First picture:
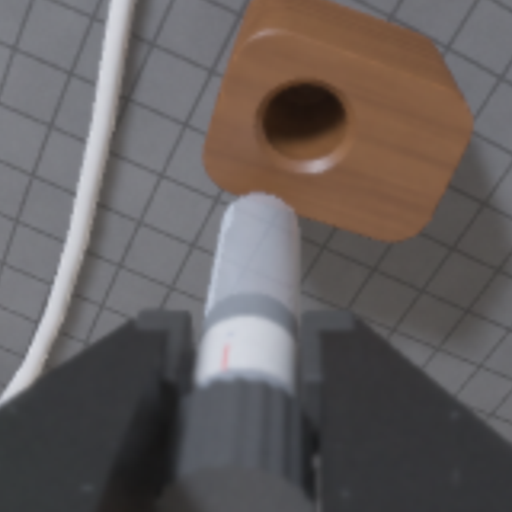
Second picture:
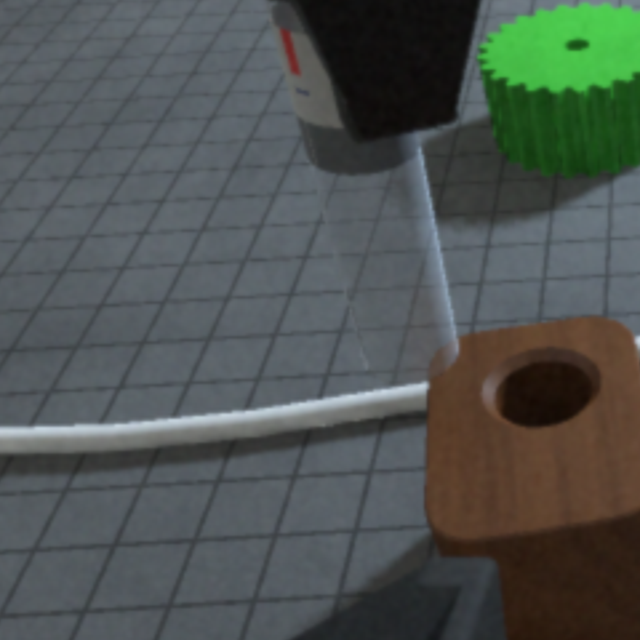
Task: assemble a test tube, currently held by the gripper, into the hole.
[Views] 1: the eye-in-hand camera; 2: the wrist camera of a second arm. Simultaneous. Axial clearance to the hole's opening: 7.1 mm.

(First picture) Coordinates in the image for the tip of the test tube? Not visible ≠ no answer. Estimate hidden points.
(260, 226)
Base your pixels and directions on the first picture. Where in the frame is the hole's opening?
(305, 126)
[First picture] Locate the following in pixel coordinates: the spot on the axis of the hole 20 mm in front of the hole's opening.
(306, 178)
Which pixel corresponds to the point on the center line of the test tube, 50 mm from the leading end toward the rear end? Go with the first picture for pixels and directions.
(244, 408)
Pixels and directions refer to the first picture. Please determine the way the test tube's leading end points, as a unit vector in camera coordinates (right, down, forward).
[0.00, -0.45, 0.89]
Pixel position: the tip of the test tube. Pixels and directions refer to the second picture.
(412, 358)
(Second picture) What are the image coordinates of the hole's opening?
(541, 385)
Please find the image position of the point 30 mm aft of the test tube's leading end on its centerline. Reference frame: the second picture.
(370, 174)
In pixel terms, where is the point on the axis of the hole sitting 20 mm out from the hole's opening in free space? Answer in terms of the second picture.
(518, 279)
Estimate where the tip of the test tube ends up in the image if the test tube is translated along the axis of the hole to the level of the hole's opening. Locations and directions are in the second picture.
(424, 394)
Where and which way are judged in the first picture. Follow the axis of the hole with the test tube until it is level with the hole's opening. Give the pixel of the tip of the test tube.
(262, 206)
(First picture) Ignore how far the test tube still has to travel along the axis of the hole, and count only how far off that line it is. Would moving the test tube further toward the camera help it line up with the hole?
Yes
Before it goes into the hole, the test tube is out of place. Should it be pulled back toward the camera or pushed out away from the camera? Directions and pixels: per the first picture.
Pulled back
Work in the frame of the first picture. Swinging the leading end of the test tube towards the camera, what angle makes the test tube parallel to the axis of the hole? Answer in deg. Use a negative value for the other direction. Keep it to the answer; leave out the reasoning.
4.1
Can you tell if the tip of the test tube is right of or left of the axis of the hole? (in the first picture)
Left
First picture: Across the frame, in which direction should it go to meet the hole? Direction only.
right
